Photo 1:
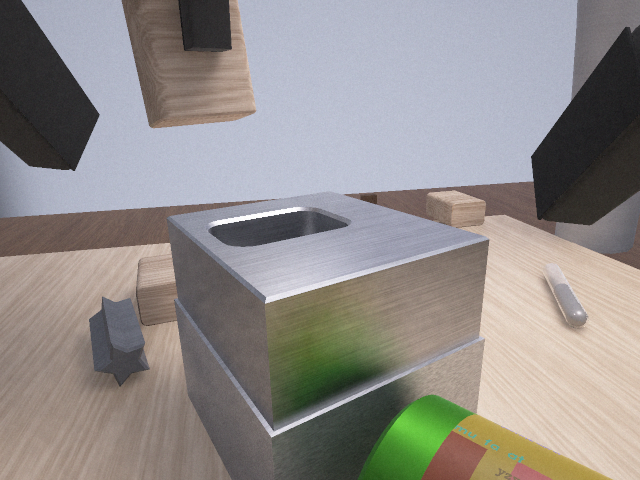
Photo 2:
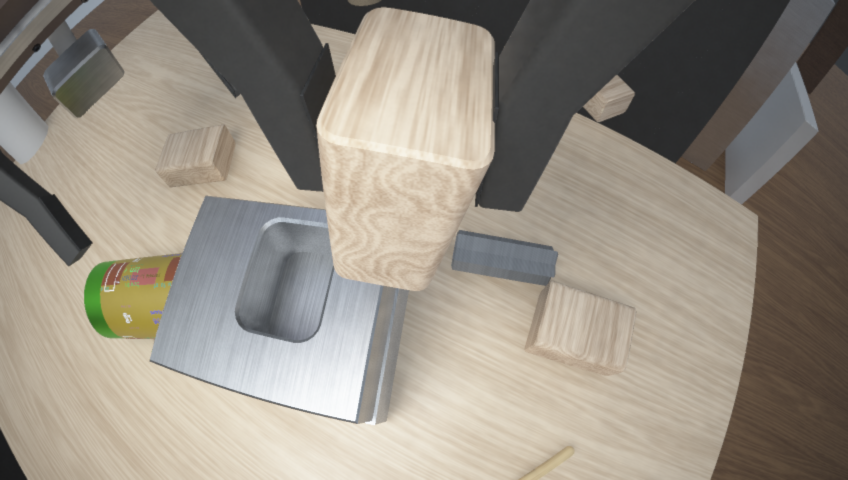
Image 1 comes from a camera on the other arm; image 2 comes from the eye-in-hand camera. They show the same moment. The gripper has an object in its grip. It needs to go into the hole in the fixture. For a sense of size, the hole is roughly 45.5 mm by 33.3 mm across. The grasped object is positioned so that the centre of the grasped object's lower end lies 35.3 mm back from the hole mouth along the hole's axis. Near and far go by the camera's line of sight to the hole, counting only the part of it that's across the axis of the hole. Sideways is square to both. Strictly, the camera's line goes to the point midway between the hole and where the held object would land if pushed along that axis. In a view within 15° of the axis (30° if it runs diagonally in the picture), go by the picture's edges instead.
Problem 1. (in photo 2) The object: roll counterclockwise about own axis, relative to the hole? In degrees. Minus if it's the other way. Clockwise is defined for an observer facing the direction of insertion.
1.3
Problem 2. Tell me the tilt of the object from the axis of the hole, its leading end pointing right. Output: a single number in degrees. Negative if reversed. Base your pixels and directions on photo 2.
-8.5
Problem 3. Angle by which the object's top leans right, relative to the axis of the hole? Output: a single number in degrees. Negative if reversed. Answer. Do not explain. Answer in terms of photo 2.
8.5
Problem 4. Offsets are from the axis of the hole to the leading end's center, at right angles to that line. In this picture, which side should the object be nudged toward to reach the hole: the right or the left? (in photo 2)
It should be nudged toward the left.
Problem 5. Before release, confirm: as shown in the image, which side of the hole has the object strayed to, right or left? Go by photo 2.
Right
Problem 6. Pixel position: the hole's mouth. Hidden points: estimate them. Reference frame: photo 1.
(278, 223)
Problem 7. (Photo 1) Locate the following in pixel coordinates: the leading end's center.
(203, 120)
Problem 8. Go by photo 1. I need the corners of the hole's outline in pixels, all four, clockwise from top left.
(201, 224), (308, 205), (356, 223), (235, 248)
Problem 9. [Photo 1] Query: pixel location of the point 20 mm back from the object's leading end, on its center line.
(193, 68)
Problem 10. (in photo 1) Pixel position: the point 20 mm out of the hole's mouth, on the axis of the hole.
(275, 168)
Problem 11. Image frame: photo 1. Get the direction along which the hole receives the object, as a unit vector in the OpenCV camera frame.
[0.02, 0.95, 0.31]
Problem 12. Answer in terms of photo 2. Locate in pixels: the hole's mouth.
(286, 276)
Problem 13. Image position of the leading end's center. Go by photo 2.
(391, 222)
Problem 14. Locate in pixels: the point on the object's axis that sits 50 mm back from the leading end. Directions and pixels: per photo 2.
(416, 85)
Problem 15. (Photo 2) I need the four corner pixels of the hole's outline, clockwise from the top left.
(266, 218), (341, 228), (313, 343), (233, 324)
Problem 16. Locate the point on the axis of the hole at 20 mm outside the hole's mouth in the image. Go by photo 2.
(267, 255)
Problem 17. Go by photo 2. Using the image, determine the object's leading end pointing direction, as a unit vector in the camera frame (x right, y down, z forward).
[-0.16, 0.44, 0.89]
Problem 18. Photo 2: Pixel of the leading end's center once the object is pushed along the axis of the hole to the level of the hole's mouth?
(399, 267)
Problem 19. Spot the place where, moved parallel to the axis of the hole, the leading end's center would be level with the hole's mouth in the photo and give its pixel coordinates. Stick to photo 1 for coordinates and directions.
(212, 206)
